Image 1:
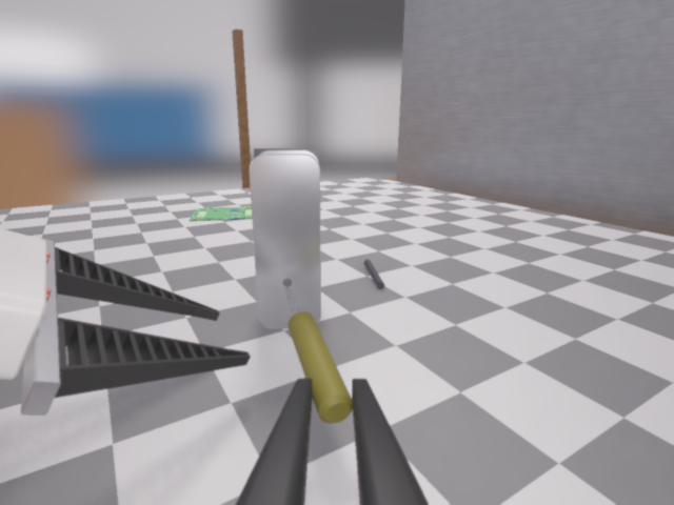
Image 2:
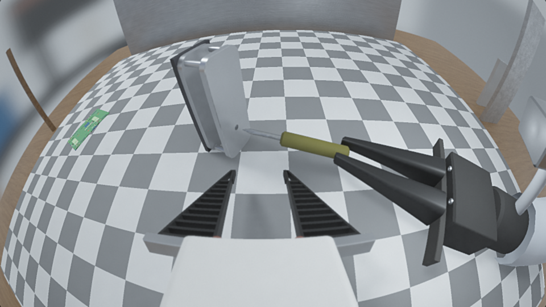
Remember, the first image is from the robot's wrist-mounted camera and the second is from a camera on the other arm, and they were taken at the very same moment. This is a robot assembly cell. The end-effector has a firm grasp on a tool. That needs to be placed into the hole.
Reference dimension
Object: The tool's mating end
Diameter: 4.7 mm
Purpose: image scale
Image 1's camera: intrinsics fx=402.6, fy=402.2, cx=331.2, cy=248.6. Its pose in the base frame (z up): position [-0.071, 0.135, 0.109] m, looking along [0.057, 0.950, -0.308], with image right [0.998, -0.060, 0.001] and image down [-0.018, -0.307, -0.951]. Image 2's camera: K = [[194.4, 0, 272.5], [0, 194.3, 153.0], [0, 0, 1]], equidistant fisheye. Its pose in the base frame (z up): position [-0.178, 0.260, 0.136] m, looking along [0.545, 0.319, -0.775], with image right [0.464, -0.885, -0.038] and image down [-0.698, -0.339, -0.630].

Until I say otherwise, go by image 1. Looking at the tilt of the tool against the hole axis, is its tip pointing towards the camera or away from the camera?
Towards

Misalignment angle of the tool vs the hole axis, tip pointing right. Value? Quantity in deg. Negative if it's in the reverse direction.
-14

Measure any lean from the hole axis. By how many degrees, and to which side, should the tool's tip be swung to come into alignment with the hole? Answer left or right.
14 degrees, right
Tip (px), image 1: (286, 287)
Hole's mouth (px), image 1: (287, 282)
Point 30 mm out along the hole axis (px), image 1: (284, 305)
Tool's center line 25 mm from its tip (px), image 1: (296, 310)
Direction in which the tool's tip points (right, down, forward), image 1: [-0.29, -0.39, 0.87]
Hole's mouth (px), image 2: (236, 127)
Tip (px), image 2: (242, 129)
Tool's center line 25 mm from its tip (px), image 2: (270, 135)
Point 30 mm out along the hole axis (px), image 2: (265, 137)
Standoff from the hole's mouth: 6 mm
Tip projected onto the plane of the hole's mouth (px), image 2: (236, 127)
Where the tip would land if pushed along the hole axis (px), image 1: (287, 282)

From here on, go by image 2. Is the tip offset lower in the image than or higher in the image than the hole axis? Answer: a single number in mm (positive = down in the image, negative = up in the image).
0

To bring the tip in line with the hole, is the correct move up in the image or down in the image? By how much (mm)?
0 mm
